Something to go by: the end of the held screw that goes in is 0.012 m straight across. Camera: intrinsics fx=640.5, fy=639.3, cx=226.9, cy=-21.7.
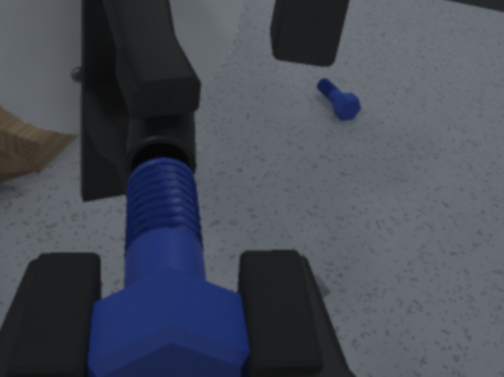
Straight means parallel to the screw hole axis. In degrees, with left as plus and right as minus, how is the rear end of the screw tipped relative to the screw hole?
-3°

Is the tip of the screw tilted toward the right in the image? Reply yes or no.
no

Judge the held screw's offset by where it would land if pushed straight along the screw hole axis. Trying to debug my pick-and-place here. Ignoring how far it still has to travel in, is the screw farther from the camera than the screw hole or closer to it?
Closer

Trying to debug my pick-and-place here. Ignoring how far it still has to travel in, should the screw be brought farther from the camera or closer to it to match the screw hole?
Farther

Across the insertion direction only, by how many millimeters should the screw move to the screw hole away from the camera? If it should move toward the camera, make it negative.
+13.8 mm
